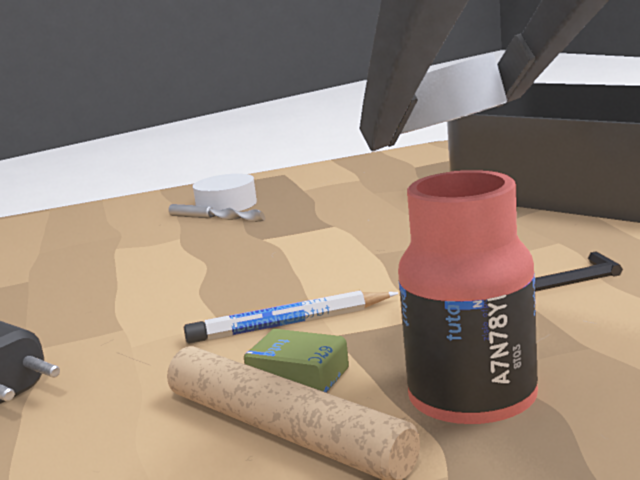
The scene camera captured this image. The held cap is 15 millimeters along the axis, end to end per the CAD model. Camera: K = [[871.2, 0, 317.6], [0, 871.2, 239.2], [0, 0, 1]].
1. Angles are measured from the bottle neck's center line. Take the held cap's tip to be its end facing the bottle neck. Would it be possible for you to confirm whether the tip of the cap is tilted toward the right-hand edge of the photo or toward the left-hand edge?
It is tilted toward the right-hand edge.
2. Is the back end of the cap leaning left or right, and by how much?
Left, 12°
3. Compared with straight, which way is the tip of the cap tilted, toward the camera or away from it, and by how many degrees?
Toward the camera, 10°
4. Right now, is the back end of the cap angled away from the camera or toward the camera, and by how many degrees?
Away from the camera, 10 degrees
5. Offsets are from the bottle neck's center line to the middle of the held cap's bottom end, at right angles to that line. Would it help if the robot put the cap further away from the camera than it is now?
No
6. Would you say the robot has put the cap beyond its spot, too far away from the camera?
Yes
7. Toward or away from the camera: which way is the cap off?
Away from the camera
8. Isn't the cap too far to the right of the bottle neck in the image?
No
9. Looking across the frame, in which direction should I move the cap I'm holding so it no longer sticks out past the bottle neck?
To the right.
